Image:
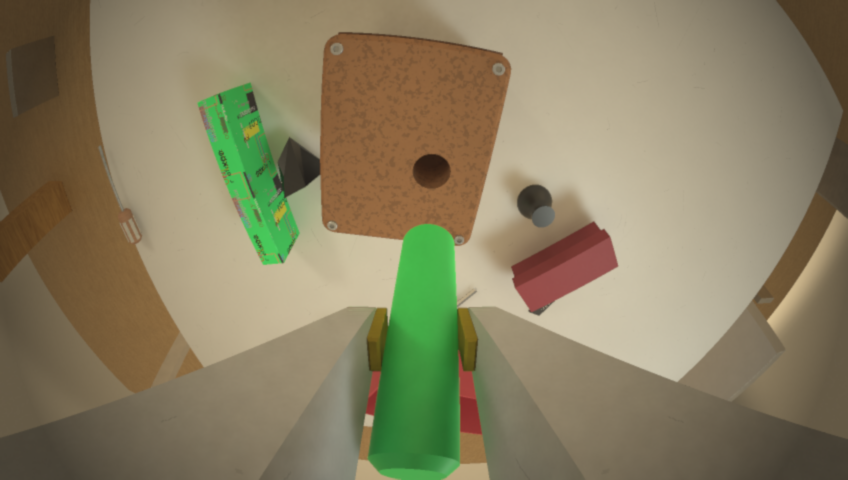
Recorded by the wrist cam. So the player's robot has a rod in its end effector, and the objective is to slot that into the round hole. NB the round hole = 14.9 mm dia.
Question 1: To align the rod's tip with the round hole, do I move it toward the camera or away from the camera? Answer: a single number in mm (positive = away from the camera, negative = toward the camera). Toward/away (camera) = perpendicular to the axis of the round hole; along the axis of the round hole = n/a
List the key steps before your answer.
Tip at [428, 241], round hole at [431, 171]
Gap along the axis ≈ 39.7 mm
Pushed straight in, it lands at [427, 182]
Its miss has a component of 10.8 px away from the camera
Scale that way ≈ 2.32 px/mm
Offset = 10.8 / 2.32 = 4.7 mm
So: -4.7
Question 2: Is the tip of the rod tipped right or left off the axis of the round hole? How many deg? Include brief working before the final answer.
Tip at [428, 241]
50 mm back along its center line: [417, 411]
If it were straight, that would be at [432, 411]
The difference has a component of 15.2 px left
At about 5.79 px/mm, that's 15.2 / 5.79 = 2.6 mm
Its back end leans asin(2.6 / 50) = 3° that way, so its tip points right
So: right, 3°
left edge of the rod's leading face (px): [410, 241]
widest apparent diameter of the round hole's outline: 38 px
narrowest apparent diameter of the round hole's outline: 35 px
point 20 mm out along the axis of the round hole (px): [433, 195]
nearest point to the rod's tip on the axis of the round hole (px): [435, 227]
